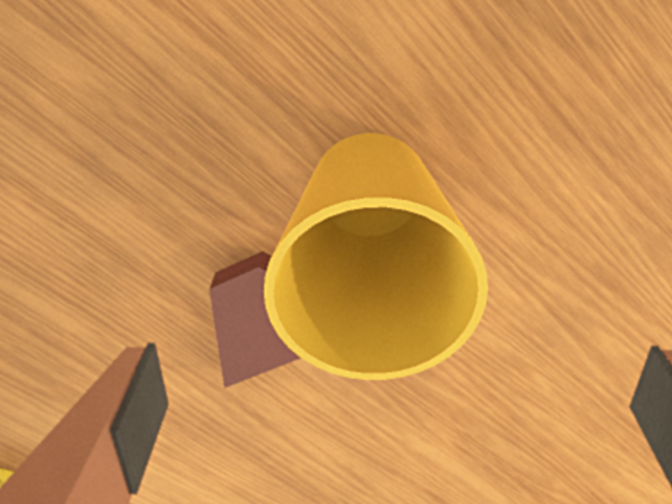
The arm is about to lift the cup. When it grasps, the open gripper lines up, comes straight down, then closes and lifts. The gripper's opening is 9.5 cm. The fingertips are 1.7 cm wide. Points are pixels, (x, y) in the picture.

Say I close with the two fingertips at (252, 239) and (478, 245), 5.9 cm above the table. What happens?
It's held firmly, and lifts cleanly.
